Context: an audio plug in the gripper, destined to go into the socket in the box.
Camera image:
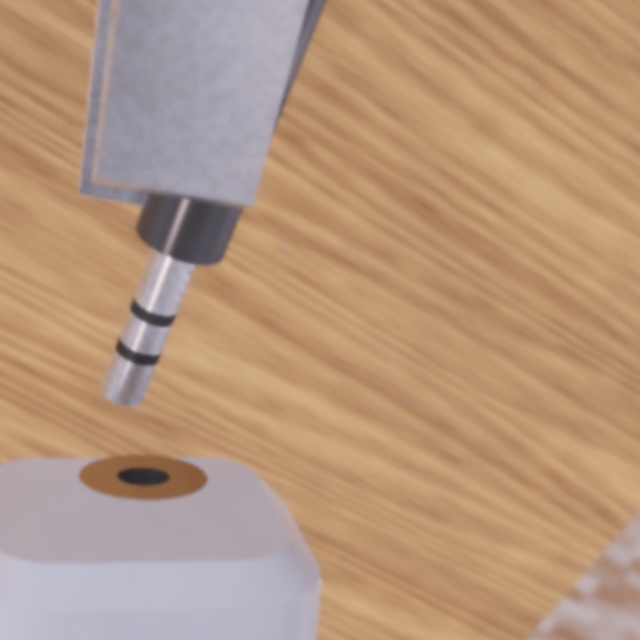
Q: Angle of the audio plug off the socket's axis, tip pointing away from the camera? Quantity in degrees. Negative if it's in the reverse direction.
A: 12
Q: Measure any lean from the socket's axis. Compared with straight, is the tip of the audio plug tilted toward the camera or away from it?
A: The tip is tilted 12° away from the camera.
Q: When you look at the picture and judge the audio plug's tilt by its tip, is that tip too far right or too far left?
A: The tip is too far left.
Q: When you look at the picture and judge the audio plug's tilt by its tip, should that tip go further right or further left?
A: The tip should go further right.
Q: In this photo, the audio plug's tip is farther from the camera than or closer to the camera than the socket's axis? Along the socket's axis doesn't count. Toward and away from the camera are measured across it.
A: farther
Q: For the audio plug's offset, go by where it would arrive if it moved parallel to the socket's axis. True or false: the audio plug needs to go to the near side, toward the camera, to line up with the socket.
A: True
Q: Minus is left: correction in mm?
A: 2.0 mm
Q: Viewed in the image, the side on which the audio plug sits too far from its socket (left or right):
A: Left
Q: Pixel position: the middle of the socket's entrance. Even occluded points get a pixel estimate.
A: [143, 476]
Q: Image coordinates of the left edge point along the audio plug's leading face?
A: [104, 394]
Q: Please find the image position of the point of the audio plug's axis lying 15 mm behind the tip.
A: [184, 229]
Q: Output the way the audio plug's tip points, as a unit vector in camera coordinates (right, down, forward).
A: [-0.31, 0.77, 0.55]
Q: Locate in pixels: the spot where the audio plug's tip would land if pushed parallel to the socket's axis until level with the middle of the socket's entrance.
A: [118, 437]
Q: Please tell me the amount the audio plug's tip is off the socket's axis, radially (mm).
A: 9.0 mm
